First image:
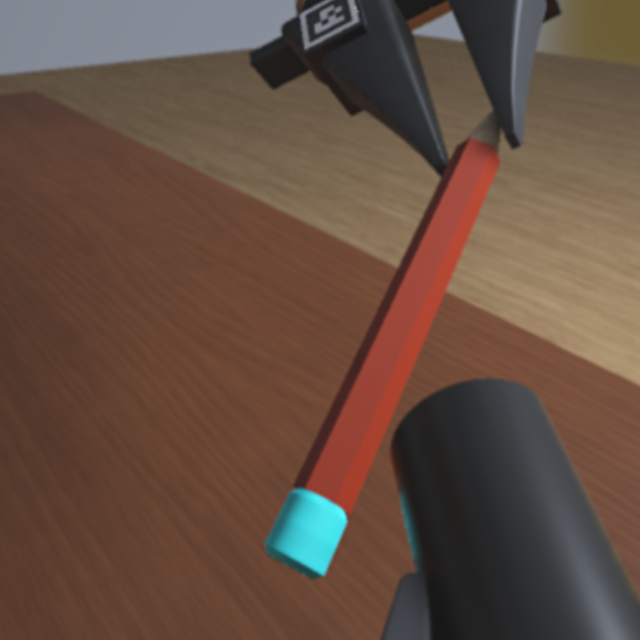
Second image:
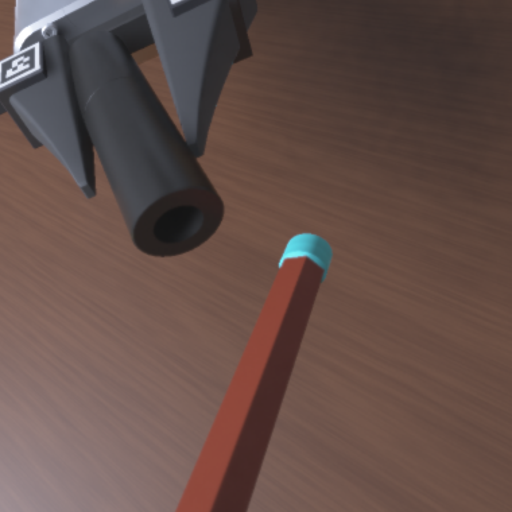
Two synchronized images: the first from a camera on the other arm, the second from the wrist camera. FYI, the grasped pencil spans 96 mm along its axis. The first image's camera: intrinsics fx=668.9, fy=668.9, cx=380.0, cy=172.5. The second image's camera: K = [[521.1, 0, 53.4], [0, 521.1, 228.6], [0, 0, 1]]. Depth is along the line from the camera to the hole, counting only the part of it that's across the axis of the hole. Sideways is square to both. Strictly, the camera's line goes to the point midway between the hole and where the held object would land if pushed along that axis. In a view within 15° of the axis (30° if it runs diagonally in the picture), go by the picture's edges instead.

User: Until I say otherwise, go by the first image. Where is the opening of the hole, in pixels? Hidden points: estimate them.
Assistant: (469, 436)
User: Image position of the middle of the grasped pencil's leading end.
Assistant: (290, 567)
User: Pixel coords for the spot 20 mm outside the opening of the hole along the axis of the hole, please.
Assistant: (431, 331)
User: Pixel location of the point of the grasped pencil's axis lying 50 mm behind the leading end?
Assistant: (422, 278)
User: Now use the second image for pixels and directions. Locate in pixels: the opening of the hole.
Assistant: (178, 224)
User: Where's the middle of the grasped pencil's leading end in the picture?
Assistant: (310, 249)
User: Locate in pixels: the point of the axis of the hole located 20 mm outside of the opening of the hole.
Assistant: (215, 297)
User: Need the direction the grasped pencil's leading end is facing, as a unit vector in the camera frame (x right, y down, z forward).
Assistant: [0.53, -0.51, 0.68]
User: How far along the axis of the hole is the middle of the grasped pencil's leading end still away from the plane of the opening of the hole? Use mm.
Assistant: 3 mm
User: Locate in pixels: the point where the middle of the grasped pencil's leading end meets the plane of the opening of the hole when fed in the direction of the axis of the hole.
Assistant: (304, 241)
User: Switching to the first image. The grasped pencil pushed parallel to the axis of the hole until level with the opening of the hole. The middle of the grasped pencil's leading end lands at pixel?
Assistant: (291, 586)
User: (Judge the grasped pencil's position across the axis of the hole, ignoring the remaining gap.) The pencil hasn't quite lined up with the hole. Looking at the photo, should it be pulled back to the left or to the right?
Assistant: It should be pulled back to the right.
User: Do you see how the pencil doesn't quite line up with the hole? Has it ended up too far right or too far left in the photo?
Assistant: It's ended up too far left.
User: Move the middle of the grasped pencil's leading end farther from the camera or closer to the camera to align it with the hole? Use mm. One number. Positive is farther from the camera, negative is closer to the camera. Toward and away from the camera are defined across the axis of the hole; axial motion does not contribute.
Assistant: -22
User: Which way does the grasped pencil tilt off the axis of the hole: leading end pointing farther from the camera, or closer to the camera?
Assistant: farther
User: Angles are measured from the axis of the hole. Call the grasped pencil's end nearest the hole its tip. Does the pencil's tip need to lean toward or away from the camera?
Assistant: It needs to lean toward the camera.
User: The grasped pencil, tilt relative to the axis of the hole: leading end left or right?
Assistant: left
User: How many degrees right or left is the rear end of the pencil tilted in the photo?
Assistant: 36° right.
